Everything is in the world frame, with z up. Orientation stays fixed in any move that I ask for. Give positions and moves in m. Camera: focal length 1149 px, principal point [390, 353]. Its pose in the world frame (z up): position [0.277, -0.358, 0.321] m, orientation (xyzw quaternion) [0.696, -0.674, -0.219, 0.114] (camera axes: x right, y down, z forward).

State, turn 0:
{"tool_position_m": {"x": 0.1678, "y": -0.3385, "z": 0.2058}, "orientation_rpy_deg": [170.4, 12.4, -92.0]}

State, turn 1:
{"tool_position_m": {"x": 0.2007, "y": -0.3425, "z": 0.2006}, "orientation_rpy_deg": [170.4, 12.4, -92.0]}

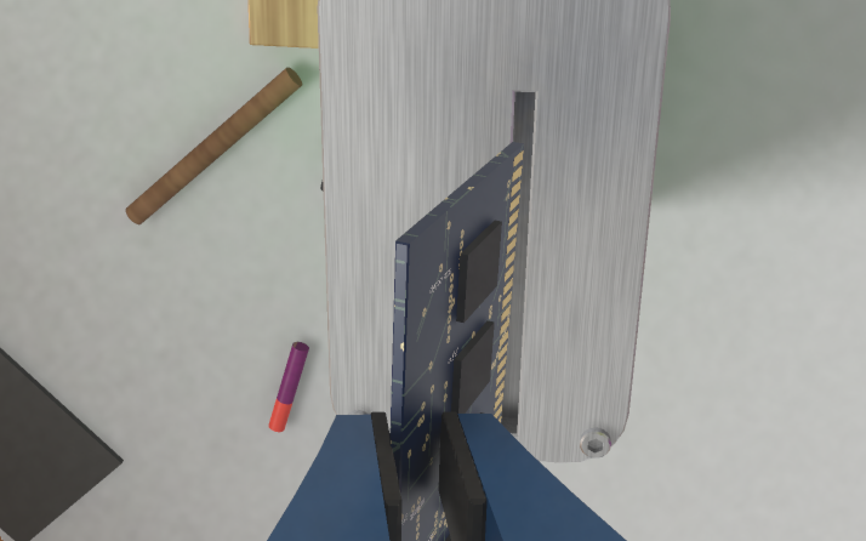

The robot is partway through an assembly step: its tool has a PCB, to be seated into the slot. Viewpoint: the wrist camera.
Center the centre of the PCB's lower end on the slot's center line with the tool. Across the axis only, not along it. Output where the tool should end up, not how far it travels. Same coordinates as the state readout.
{"x": 0.1968, "y": -0.3427, "z": 0.2006}
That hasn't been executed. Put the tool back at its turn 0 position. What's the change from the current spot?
{"x": -0.0329, "y": 0.0040, "z": 0.0052}
